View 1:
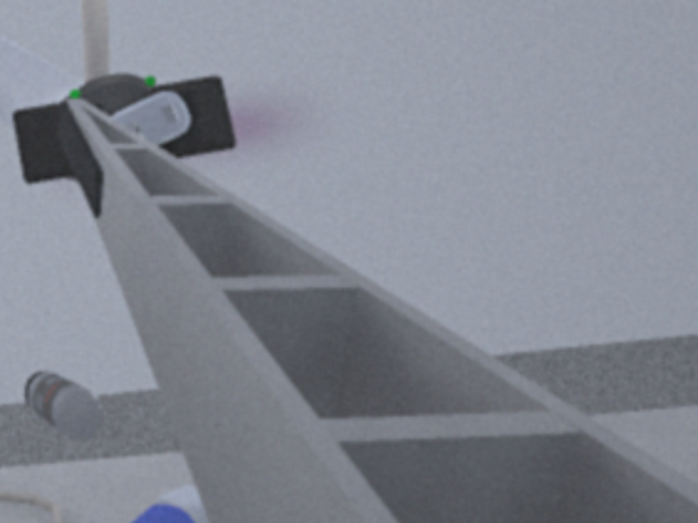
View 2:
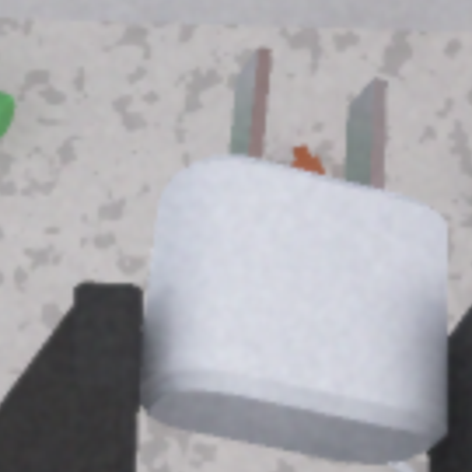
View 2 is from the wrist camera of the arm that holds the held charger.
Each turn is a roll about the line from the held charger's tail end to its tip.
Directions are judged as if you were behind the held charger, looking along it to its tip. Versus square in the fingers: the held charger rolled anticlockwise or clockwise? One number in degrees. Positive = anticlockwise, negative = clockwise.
-15
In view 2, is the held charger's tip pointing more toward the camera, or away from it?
away
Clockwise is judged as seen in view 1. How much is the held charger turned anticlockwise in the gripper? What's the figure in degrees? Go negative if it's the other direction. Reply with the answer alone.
+15
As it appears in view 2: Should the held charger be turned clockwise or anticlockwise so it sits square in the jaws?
anticlockwise
